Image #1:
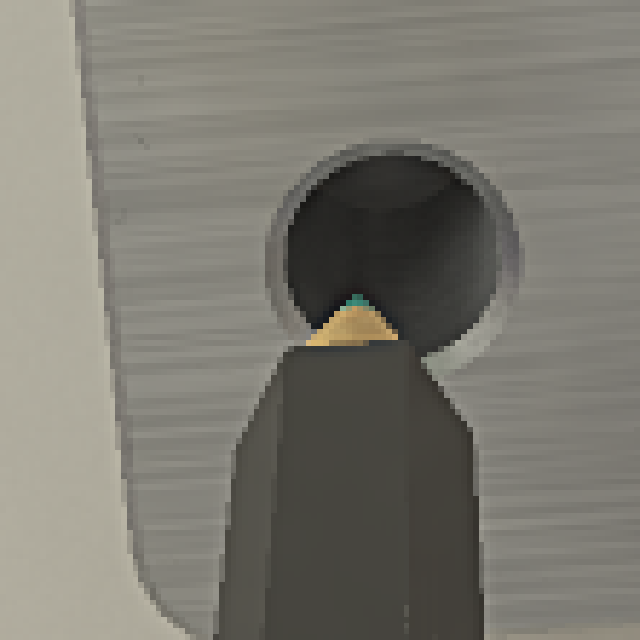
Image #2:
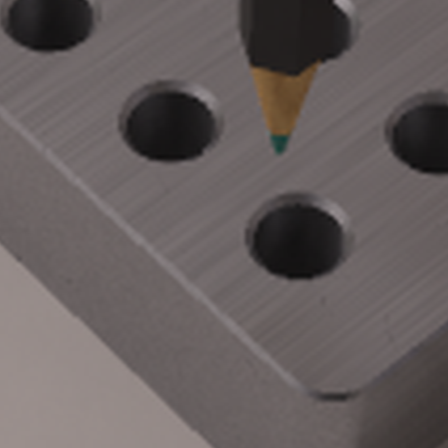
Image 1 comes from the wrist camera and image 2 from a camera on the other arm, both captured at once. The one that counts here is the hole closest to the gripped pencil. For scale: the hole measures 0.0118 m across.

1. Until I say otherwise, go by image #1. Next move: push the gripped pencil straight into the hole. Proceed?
No. Move the gripped pencil 2.0 mm right and 2.8 mm farther from the camera. Then slide it straight in.
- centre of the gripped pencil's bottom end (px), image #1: (357, 307)
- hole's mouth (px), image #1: (392, 264)
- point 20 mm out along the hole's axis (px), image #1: (400, 383)
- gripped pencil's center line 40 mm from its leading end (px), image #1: (349, 607)
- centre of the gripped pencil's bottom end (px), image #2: (279, 151)
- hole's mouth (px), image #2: (299, 236)
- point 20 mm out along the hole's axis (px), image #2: (308, 135)
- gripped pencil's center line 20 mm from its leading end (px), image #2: (284, 40)
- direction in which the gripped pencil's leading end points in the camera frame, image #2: [0.03, 0.43, 0.90]
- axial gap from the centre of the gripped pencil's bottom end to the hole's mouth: 15.9 mm
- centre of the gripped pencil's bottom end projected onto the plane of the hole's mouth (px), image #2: (273, 230)
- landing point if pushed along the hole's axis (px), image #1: (353, 217)
